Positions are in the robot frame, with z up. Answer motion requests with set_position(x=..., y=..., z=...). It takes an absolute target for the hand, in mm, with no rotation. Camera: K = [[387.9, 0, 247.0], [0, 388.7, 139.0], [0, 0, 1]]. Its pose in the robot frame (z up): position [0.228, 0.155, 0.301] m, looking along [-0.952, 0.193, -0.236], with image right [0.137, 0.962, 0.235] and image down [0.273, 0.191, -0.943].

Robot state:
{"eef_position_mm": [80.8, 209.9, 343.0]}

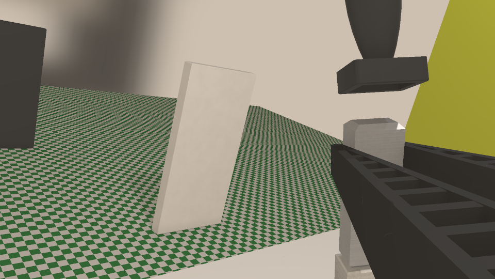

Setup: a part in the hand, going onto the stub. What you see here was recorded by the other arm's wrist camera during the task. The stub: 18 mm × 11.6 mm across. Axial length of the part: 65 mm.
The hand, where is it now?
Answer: [80.8, 209.9, 343.0]
